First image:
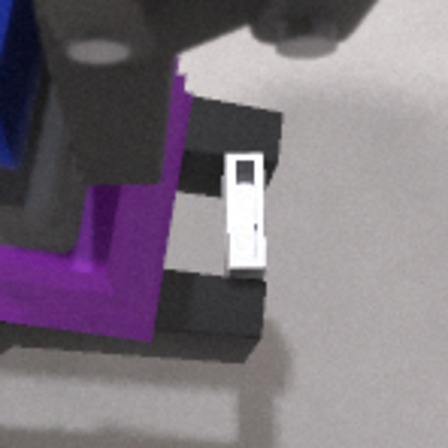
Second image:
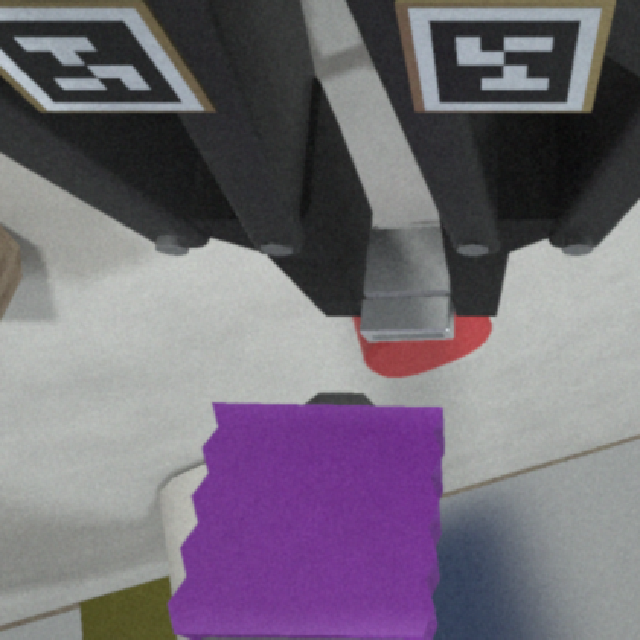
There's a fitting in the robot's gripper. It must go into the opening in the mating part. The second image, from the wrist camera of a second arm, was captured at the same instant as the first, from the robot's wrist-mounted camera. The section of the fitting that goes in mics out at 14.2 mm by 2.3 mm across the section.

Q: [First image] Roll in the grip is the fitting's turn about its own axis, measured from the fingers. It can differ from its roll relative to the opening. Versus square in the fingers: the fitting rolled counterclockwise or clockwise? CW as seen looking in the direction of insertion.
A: Clockwise

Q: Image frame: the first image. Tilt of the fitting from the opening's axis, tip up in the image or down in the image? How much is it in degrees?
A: Down, 1°

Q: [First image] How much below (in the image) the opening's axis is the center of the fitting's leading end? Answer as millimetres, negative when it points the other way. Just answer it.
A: 5.2

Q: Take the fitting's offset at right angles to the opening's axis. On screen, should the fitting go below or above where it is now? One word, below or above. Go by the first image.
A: above

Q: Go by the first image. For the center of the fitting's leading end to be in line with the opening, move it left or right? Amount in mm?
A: Right, 20.2 mm

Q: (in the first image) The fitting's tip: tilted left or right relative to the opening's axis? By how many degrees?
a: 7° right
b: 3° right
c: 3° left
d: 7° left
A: a

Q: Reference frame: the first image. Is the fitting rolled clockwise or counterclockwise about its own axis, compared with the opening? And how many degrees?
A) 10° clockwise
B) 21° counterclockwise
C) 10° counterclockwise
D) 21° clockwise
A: A
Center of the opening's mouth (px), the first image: [245, 209]
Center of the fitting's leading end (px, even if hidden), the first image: [101, 215]
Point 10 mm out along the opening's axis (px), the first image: [247, 191]
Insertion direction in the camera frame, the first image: [0.00, 0.38, 0.92]
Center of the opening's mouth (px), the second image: [406, 336]
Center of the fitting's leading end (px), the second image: [342, 393]
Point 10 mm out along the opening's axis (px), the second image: [403, 386]
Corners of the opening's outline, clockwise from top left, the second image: [367, 335], [442, 332], [445, 337], [372, 340]
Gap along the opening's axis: 16.7 mm
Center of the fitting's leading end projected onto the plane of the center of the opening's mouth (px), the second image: [351, 298]
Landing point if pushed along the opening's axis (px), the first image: [108, 243]
